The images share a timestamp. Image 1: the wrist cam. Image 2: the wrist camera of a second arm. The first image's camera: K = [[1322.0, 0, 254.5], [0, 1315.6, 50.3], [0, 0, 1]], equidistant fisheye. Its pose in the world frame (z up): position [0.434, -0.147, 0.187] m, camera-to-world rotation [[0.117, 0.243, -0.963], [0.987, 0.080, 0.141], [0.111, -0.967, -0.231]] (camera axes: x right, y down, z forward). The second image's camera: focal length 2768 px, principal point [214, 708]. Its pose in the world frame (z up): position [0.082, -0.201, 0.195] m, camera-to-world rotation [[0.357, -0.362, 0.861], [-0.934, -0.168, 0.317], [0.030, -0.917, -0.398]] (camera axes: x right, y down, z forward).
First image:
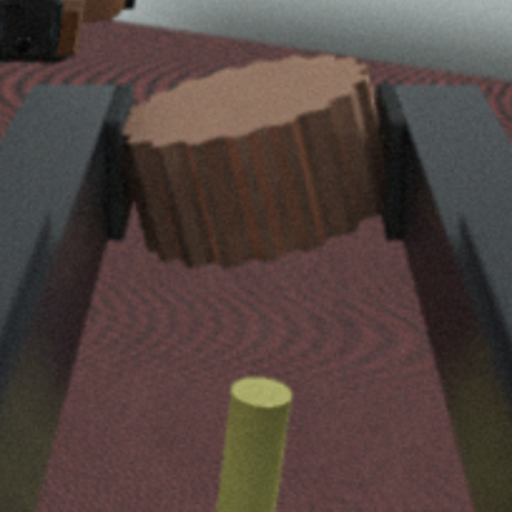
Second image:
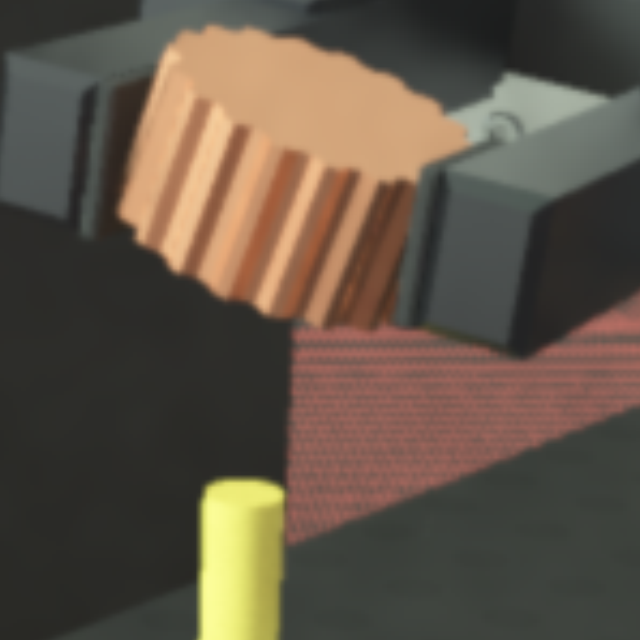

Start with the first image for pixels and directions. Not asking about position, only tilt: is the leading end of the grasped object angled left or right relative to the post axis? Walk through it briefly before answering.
Leading end at [269, 212]
10 mm back along its center line: [248, 127]
If it were straight, that would be at [280, 125]
The difference has a component of 31.4 px left
At about 9.37 px/mm, that's 31.4 / 9.37 = 3.4 mm
Its tail end leans asin(3.4 / 10) = 20° that way, so its leading end points right
So: right

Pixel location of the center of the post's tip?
[261, 392]

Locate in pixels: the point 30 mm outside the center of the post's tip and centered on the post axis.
[293, 147]

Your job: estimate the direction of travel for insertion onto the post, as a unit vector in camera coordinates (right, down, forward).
[-0.11, 0.97, 0.23]

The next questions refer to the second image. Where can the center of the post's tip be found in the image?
[244, 493]

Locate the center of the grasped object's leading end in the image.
[271, 247]

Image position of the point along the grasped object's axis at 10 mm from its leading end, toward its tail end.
[312, 142]

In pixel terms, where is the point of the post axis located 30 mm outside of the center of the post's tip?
[256, 155]

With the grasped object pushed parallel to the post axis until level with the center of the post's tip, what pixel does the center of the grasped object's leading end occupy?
[262, 496]

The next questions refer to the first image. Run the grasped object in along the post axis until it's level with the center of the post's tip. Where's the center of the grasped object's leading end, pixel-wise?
[246, 391]
